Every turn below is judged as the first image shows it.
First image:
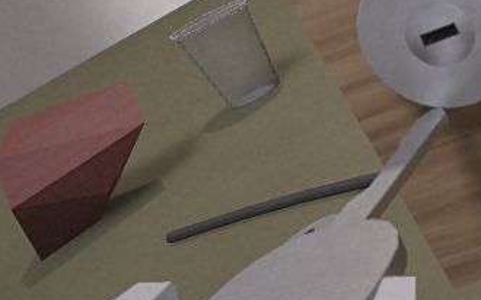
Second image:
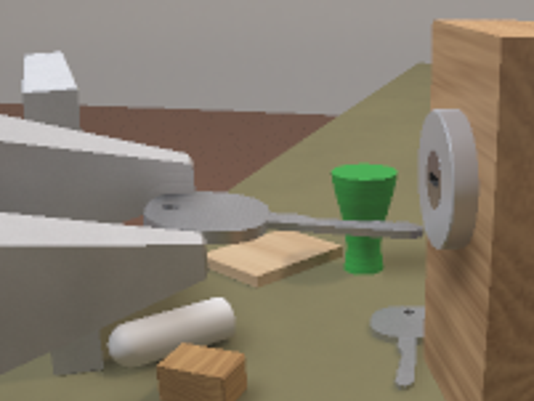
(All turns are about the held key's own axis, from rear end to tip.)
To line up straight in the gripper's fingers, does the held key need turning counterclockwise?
no
